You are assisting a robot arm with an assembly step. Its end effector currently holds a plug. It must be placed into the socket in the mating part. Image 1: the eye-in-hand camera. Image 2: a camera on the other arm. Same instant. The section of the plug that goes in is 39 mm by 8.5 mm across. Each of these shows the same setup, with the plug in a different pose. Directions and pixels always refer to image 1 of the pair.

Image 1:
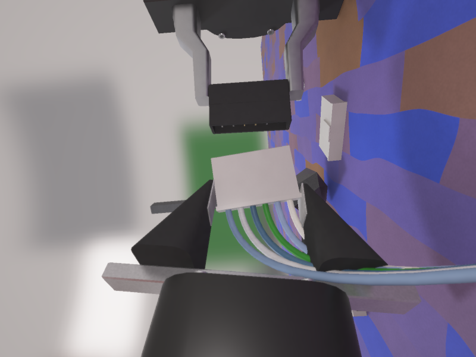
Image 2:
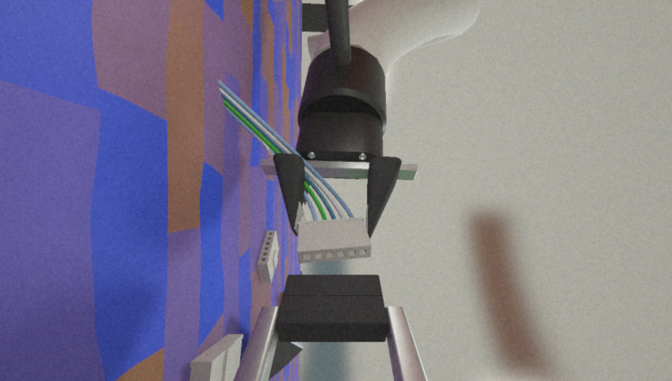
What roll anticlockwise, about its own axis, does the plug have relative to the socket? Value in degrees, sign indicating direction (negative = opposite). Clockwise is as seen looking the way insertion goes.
0.0

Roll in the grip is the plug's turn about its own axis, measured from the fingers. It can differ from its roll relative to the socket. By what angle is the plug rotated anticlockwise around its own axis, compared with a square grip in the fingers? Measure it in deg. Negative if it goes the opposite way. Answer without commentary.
0.0
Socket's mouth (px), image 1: [250, 127]

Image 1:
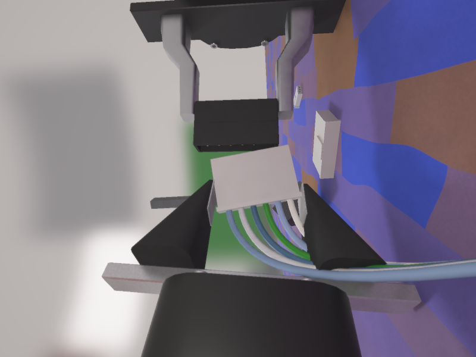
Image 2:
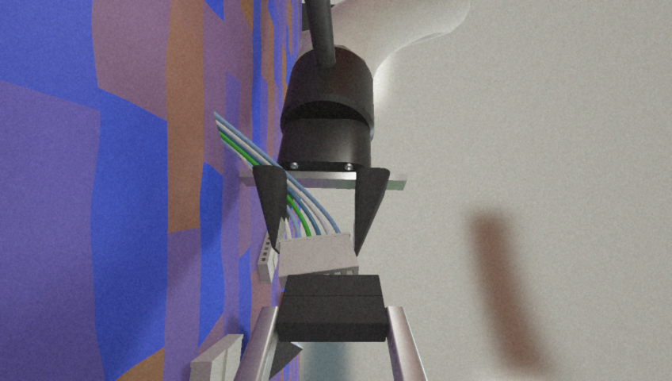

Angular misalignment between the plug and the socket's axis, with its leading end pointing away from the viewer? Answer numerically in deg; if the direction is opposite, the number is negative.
1.5

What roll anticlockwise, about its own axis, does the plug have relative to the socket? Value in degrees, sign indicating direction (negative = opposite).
0.0

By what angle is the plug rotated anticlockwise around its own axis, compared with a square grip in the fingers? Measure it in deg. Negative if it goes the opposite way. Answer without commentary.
0.1
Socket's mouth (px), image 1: [236, 147]

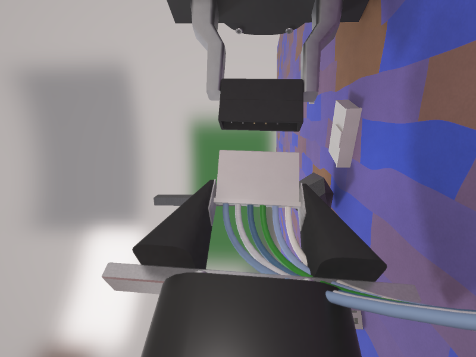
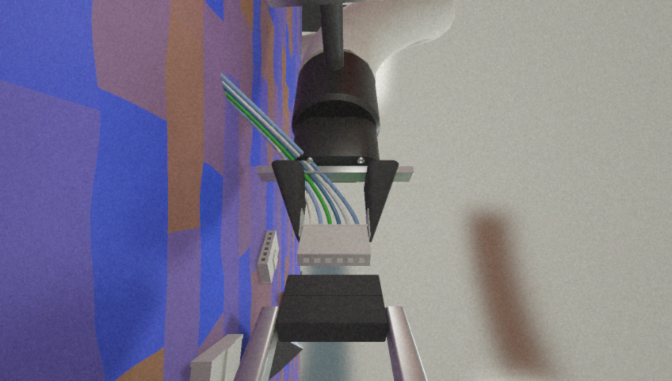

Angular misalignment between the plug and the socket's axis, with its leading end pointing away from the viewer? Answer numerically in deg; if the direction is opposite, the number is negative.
0.0

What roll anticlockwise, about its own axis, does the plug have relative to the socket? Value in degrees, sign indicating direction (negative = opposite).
0.0

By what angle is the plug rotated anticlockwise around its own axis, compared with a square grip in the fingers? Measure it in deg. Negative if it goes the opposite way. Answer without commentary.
0.0
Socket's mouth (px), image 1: [259, 126]

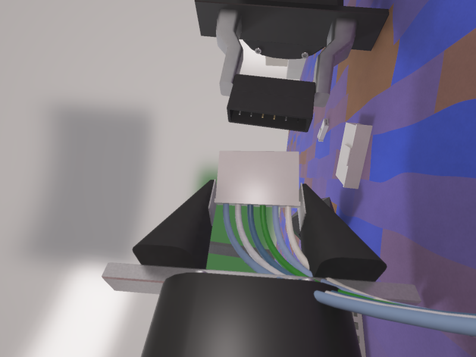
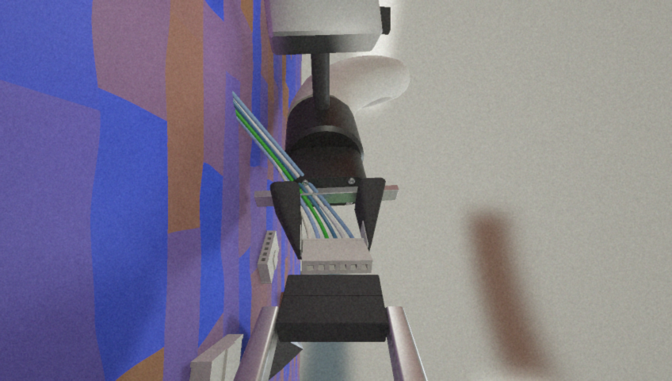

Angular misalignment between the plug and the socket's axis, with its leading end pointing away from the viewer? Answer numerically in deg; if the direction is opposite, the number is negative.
-12.5

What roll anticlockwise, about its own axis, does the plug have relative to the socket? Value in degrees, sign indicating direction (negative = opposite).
4.1

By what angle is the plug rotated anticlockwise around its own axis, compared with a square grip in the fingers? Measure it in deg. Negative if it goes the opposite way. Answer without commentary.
4.1
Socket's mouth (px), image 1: [267, 120]

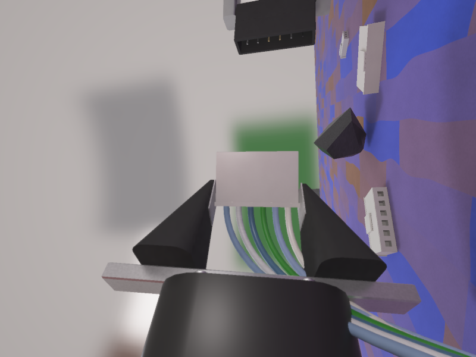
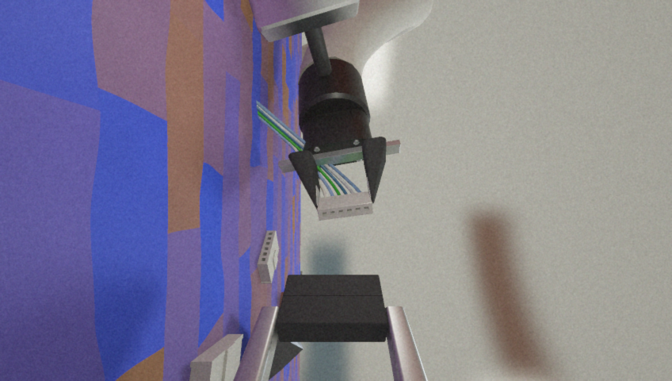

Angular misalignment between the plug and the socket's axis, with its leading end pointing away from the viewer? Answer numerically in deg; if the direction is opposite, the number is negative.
-11.3

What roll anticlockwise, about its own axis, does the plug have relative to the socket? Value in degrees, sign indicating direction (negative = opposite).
-8.0

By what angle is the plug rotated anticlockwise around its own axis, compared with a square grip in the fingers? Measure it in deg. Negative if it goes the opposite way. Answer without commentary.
2.3
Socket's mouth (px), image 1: [274, 42]

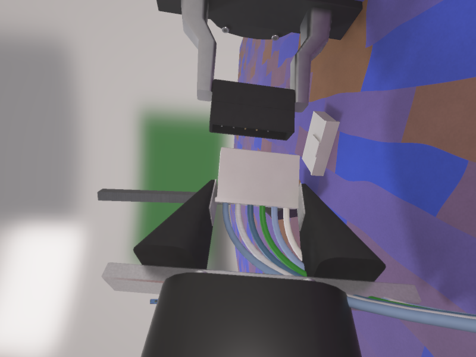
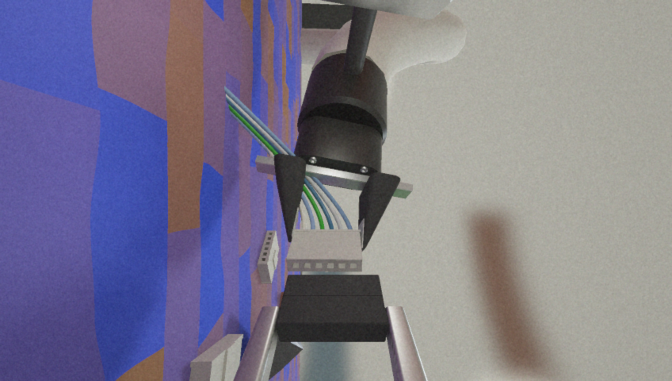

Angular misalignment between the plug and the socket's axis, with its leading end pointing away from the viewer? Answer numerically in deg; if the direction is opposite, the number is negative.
-2.9

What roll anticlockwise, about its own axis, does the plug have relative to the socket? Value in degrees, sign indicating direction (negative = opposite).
0.2

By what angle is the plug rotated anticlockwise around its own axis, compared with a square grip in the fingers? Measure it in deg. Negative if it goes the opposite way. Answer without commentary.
-11.3
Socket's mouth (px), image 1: [250, 132]
